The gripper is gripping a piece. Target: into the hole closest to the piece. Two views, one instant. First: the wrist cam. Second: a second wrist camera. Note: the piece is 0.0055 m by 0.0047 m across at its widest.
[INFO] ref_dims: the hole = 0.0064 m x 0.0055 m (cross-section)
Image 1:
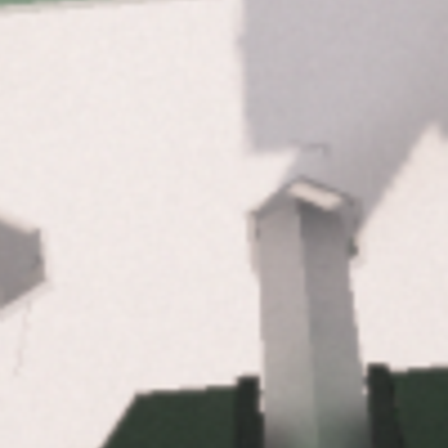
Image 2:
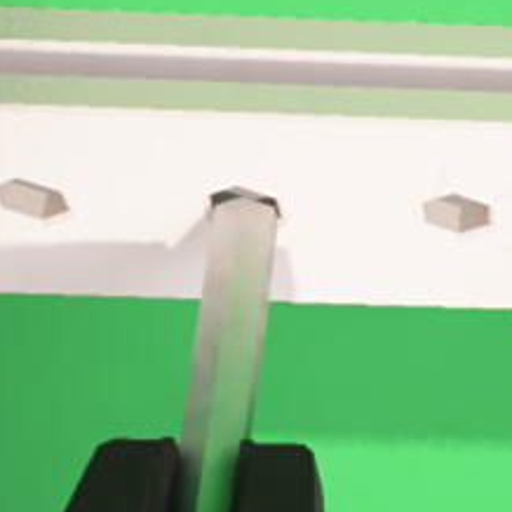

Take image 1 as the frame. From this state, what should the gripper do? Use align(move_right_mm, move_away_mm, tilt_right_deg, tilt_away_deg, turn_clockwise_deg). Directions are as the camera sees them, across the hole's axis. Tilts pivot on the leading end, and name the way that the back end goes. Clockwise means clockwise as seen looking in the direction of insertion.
align(0.3, 0.0, 0, 0, 0)
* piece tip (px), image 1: [301, 239]
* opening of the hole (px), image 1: [306, 237]
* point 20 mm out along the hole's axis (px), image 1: [322, 409]
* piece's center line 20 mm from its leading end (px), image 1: [316, 412]
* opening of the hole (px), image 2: [244, 211]
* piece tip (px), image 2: [247, 212]
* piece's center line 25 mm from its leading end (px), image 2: [208, 489]
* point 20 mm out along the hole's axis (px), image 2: [213, 428]
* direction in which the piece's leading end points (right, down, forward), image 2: [0.00, -0.88, 0.47]
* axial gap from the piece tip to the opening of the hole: 0 mm
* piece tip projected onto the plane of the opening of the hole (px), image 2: [247, 210]
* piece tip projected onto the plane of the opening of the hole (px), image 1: [301, 238]
